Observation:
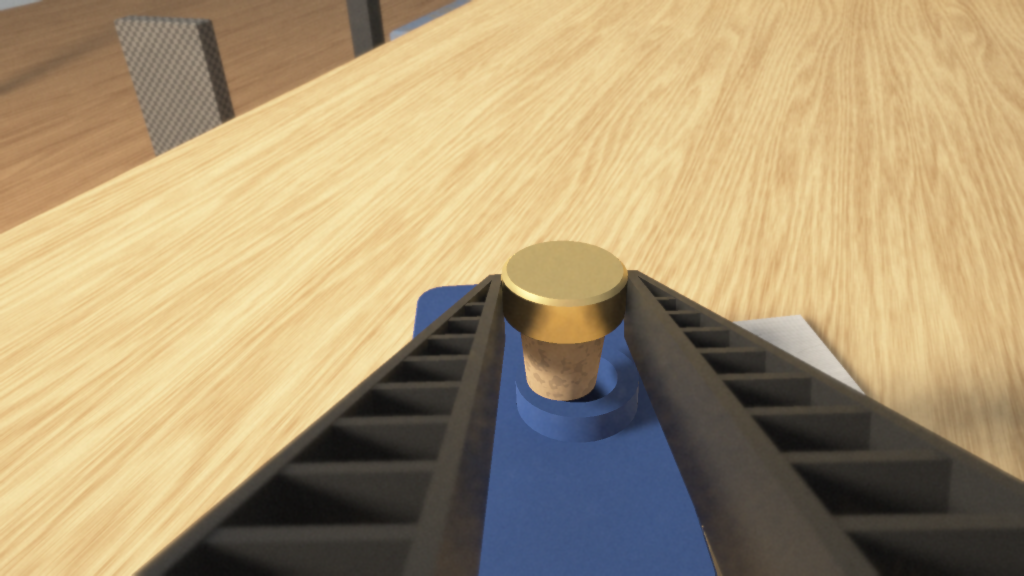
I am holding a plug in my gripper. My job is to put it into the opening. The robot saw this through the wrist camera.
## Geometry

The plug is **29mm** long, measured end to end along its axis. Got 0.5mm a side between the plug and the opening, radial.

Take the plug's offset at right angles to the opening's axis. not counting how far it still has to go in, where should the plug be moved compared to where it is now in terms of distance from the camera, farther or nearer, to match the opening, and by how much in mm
farther, 9 mm
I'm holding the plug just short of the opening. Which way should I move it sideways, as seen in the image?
Right.
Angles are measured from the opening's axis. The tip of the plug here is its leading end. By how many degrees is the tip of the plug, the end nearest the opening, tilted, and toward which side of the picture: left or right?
2° to the left
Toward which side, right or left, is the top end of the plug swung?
right
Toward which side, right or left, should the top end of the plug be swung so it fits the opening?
left
